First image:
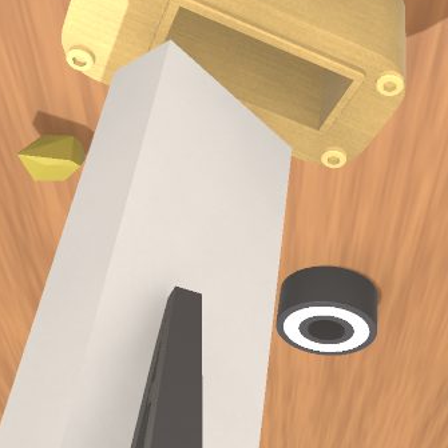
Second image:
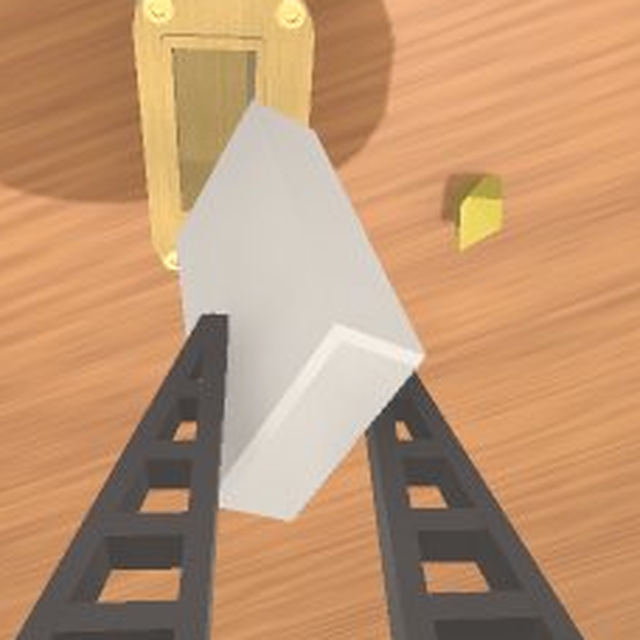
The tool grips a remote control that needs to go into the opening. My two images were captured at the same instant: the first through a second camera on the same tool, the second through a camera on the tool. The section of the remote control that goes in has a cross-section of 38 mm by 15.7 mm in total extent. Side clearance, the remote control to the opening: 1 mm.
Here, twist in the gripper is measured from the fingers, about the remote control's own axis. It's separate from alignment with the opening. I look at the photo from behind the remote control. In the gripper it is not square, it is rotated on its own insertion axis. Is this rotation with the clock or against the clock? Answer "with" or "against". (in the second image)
with
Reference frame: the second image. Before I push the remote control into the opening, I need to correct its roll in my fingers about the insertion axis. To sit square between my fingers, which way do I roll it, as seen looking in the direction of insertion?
Counterclockwise
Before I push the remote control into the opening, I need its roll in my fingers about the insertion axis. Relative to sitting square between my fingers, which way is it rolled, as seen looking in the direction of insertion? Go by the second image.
Clockwise
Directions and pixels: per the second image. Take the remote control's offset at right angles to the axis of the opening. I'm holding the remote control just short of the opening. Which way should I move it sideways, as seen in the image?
Left.
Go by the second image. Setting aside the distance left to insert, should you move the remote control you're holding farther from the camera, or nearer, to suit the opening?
Nearer
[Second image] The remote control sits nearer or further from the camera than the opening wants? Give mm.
Further, 7.3 mm.
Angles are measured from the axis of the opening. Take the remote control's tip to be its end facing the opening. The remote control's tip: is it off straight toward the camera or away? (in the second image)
Away, by 2°.
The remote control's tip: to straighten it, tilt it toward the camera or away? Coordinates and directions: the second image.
Toward, by 2°.
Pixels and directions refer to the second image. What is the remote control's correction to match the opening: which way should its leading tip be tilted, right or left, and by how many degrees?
Right, 4 degrees
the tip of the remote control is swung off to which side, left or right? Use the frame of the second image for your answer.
left
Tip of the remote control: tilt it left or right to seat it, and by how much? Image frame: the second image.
Right by 4°
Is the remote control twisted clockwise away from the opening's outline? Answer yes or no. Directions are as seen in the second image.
Yes
